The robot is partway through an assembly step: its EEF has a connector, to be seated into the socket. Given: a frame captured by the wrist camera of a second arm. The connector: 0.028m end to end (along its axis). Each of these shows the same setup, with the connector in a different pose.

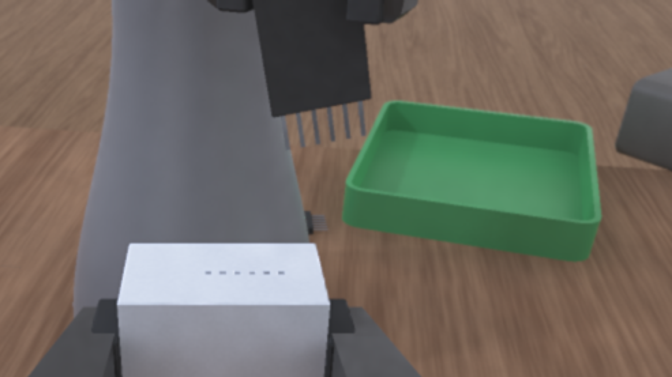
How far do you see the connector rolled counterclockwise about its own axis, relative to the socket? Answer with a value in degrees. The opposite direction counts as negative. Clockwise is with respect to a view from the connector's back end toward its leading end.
-2

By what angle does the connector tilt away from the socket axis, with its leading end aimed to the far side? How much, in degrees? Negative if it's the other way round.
0

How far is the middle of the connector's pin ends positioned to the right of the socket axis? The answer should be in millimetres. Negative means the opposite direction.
12.6
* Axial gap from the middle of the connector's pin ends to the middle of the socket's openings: 20.8 mm

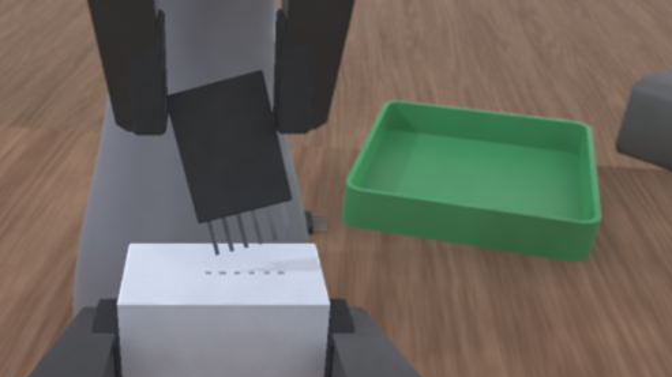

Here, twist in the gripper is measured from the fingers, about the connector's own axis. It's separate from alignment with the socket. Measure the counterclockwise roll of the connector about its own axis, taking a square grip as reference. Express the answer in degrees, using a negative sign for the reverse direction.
-2

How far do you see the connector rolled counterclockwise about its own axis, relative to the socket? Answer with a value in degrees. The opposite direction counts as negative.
1

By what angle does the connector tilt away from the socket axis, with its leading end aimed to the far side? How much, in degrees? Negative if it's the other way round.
-14

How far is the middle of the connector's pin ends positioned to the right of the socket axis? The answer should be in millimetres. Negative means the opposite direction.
1.4
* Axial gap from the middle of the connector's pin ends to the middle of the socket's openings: 4.7 mm

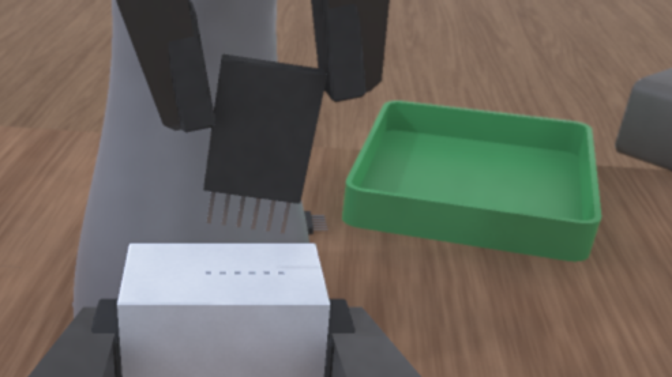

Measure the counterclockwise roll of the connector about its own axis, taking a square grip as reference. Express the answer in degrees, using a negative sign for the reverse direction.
-6

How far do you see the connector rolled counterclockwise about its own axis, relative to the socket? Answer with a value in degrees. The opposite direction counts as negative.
-1

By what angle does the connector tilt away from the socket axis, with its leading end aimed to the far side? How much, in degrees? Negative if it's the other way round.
0

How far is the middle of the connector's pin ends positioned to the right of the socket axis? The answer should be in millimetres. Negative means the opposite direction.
0.0
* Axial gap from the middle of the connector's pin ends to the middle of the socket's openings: 7.6 mm

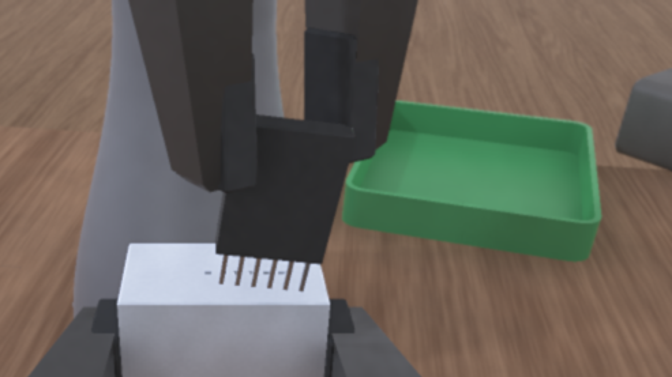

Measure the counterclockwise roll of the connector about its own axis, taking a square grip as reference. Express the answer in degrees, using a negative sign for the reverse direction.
-29

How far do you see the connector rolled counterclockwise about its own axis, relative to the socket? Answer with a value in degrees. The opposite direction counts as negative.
2

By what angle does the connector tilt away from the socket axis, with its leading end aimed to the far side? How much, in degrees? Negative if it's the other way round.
8

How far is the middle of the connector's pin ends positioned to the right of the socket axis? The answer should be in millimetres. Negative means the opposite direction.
2.7
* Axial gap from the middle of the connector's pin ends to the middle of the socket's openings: 4.6 mm

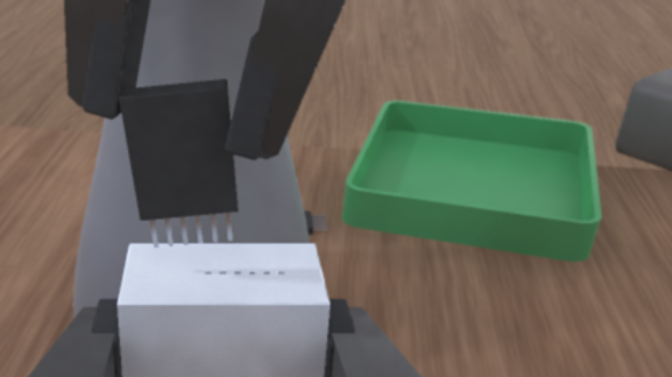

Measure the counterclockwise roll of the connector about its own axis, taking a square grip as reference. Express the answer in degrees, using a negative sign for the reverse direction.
15

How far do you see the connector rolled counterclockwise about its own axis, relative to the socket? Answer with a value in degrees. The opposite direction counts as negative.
1

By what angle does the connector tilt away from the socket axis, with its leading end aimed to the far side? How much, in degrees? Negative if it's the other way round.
8

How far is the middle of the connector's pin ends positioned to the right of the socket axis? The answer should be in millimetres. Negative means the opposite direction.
-8.9
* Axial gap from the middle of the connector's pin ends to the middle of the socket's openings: 5.3 mm

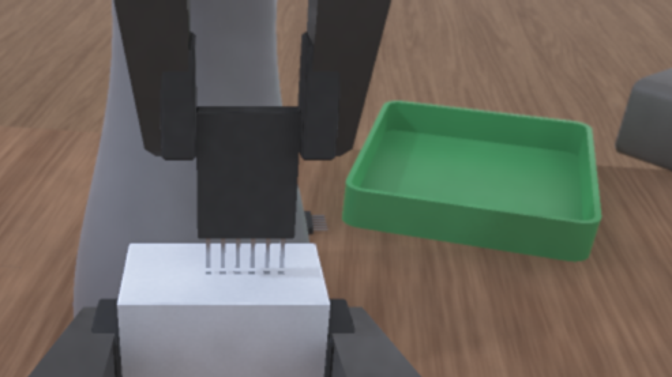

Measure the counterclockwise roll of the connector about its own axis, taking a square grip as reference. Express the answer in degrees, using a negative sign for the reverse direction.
0

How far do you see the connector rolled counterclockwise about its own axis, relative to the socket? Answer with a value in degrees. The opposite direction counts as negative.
0

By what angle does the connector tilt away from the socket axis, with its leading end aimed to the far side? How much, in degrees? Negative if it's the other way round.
0

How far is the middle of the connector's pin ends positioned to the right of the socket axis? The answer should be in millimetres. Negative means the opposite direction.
0.0
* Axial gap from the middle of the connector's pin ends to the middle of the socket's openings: 1.0 mm
